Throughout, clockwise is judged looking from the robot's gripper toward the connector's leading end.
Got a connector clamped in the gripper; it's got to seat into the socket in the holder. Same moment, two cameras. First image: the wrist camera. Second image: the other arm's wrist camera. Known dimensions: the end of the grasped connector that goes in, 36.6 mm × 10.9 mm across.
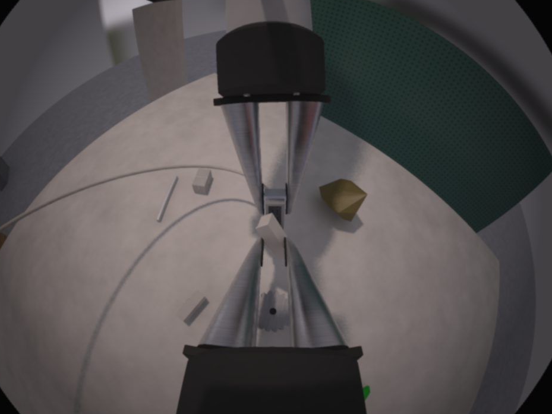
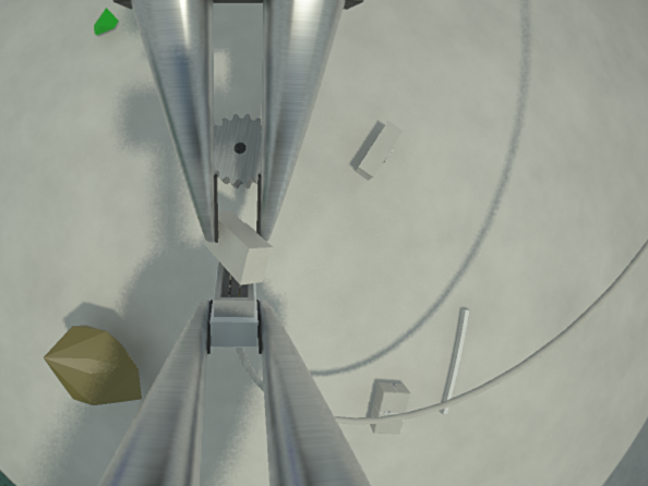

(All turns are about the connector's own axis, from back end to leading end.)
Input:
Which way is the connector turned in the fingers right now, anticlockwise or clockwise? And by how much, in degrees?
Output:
anticlockwise, 29°
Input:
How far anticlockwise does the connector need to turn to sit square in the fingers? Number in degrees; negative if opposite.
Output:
-29
